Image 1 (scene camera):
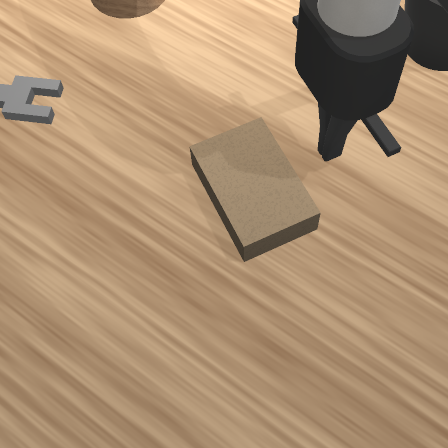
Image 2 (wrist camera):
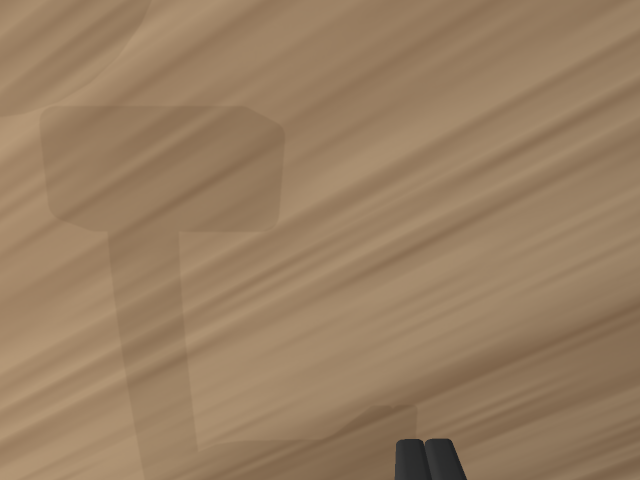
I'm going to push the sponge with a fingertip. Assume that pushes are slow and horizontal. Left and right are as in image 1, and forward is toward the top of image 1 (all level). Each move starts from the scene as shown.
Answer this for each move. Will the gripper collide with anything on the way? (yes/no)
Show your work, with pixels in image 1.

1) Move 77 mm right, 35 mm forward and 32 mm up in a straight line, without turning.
Path of the gripper's tip: (329, 152) to (438, 84)
Height above the table: 17 mm to 49 mm
Nothing is in the way.
Answer: no

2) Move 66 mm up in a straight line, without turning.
Path of the gripper's tip: (329, 152) to (340, 96)
Height above the table: 17 mm to 83 mm
Nothing is in the way.
Answer: no
